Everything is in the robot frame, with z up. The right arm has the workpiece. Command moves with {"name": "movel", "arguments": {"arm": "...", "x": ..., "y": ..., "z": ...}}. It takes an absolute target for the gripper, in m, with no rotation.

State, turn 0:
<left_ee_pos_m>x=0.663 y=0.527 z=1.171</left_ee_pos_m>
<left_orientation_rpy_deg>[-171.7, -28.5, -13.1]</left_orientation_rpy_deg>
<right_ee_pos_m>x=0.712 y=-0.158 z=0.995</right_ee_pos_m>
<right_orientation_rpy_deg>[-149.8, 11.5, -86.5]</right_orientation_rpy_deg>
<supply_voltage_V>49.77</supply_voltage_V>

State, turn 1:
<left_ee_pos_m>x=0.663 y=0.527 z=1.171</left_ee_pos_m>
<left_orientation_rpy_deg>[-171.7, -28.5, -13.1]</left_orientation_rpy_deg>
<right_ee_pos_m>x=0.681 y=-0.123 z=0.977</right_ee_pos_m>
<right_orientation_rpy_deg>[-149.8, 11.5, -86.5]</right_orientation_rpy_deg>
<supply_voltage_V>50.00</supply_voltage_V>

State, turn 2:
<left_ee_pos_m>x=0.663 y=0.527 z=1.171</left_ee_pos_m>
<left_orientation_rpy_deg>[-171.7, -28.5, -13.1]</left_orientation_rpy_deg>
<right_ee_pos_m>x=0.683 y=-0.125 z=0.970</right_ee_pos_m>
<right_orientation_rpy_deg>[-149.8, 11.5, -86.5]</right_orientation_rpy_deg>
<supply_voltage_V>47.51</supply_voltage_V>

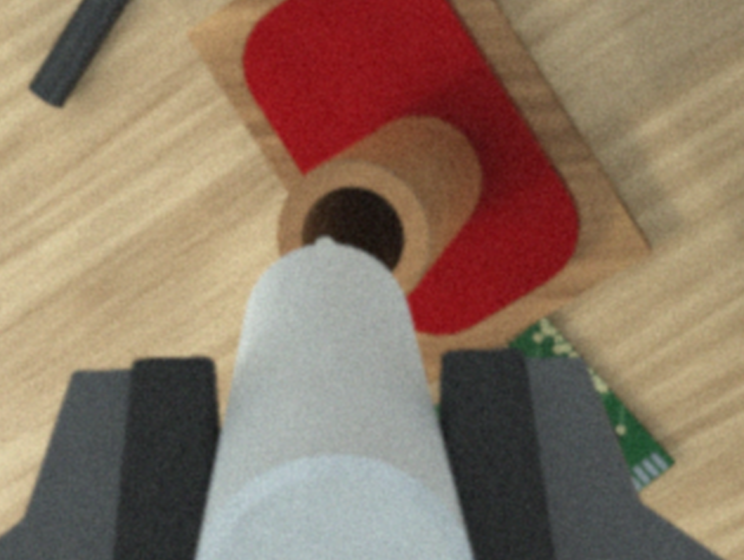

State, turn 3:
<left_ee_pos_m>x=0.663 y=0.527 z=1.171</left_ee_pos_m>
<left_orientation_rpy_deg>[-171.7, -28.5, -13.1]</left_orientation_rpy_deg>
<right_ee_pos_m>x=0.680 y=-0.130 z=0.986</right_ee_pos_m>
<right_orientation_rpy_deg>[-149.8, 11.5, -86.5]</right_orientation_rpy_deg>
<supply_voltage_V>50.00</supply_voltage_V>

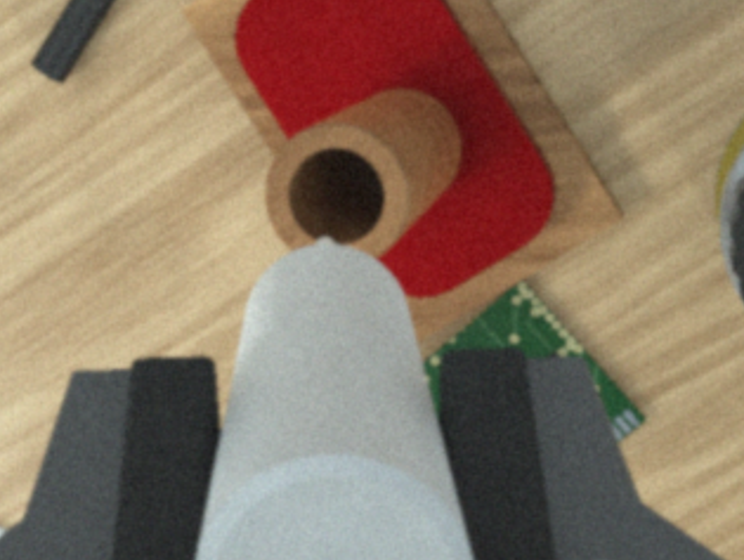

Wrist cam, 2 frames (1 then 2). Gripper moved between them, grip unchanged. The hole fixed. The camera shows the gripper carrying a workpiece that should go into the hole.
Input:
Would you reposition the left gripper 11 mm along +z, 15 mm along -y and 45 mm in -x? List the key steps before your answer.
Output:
Now at x=0.663 y=0.527 z=1.171
Move by x=-0.045 y=-0.015 z=0.011
x: 0.663 - 0.045 = 0.618
y: 0.527 - 0.015 = 0.512
z: 1.171 + 0.011 = 1.182
Answer: {"name": "movel", "arguments": {"arm": "left", "x": 0.618, "y": 0.512, "z": 1.182}}
